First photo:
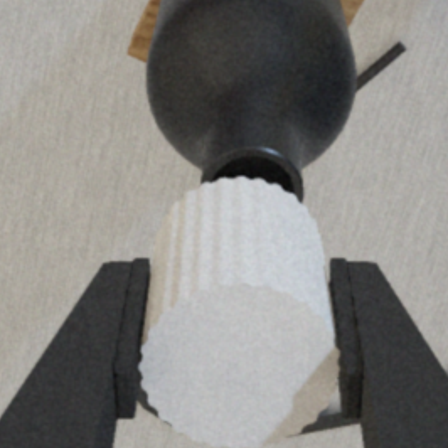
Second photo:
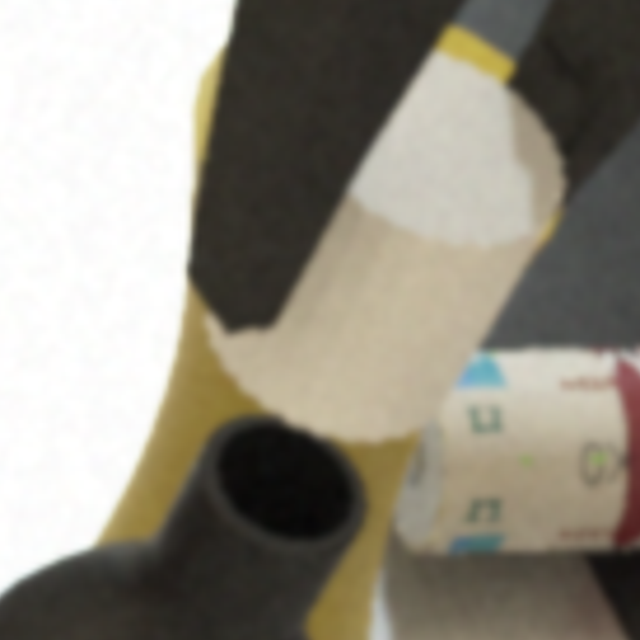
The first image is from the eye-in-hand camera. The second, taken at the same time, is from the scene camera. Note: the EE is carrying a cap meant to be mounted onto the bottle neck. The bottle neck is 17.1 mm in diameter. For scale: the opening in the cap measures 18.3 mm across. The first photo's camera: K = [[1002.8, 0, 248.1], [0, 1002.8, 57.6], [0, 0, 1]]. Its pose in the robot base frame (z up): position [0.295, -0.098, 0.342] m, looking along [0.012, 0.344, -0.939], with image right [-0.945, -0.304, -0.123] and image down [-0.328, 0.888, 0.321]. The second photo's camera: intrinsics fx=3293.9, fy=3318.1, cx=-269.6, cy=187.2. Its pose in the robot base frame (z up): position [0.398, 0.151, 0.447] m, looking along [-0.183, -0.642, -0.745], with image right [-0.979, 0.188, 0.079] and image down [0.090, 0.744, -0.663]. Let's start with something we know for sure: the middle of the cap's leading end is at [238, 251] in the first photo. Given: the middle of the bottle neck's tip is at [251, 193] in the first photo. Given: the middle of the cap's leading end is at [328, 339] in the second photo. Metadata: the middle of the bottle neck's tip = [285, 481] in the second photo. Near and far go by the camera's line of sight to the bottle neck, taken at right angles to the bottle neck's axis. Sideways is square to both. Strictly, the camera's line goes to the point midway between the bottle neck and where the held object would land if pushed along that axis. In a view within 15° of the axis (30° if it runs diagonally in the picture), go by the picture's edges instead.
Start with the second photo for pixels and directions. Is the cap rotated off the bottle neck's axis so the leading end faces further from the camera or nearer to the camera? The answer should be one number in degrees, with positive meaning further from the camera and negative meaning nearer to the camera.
-2
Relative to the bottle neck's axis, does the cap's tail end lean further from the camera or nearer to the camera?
Further
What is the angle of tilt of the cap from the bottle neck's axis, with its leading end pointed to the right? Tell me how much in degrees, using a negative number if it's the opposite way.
1
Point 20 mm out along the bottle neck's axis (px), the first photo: [252, 263]
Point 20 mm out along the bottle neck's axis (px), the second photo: [358, 353]
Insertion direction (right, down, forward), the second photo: [-0.21, 0.65, 0.73]
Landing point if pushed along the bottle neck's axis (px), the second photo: [256, 469]
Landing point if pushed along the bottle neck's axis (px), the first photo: [239, 182]
